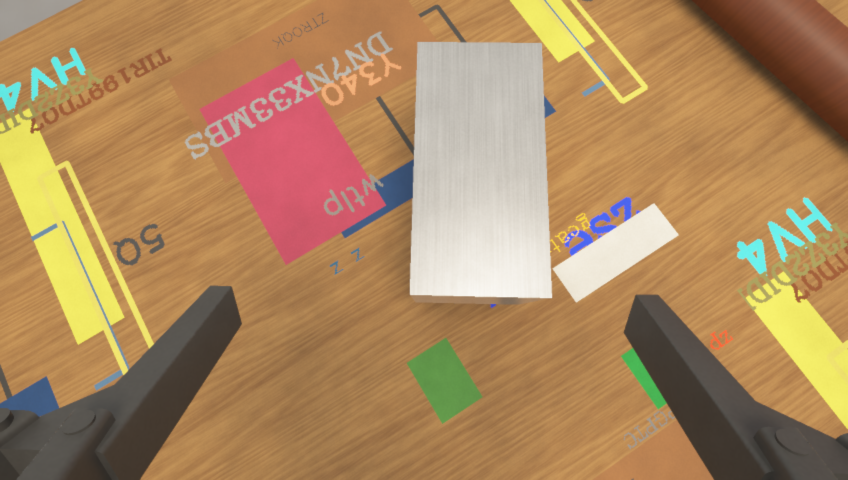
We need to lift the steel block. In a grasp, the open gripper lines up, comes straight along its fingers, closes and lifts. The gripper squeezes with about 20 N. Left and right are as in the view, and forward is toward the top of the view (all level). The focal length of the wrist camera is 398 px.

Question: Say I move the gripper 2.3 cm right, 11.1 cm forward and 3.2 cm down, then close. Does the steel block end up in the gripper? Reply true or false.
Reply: false
